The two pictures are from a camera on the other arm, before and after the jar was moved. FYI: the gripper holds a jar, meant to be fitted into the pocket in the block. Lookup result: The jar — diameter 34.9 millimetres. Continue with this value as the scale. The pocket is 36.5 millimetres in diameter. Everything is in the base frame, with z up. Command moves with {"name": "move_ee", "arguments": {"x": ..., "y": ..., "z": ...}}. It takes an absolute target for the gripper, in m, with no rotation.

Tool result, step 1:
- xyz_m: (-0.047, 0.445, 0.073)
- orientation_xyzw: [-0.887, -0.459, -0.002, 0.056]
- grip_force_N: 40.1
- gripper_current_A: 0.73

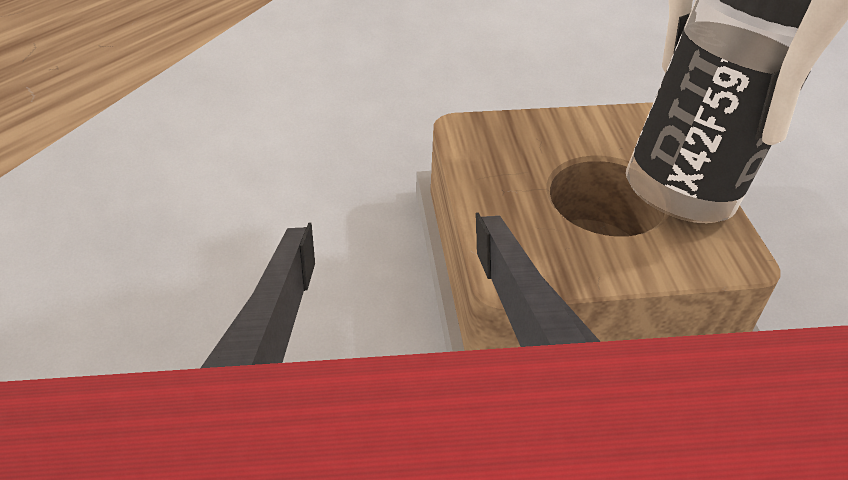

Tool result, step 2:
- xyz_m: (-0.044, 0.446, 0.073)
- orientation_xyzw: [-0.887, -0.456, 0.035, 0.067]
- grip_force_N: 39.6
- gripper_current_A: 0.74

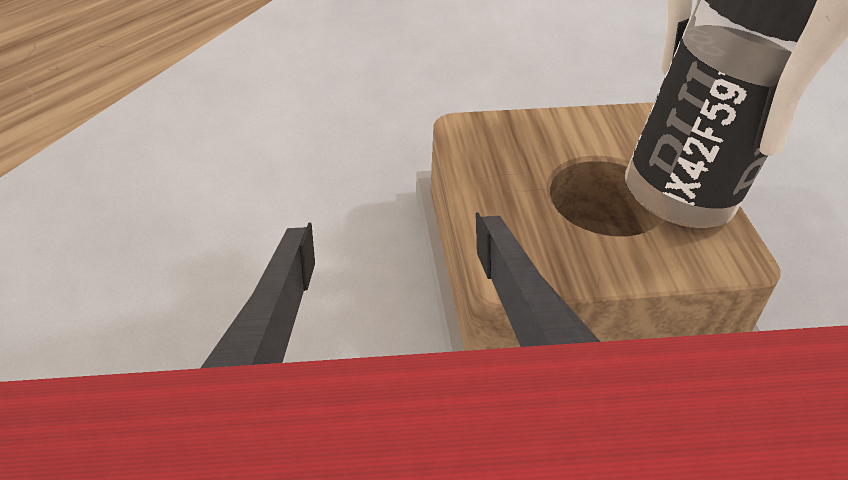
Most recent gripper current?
0.74 A

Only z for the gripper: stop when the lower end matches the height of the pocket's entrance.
{"name": "move_ee", "arguments": {"x": -0.044, "y": 0.446, "z": 0.070}}
